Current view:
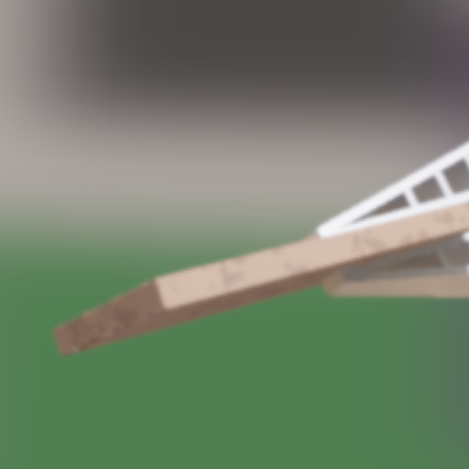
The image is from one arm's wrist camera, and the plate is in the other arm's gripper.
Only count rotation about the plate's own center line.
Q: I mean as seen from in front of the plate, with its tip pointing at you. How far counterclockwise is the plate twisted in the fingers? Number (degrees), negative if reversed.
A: -9
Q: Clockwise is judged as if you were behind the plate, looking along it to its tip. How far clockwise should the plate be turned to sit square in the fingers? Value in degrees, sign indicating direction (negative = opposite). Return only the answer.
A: +9
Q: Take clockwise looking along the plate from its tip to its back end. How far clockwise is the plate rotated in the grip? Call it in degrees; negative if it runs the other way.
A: +9
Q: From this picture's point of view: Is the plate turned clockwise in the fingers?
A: yes
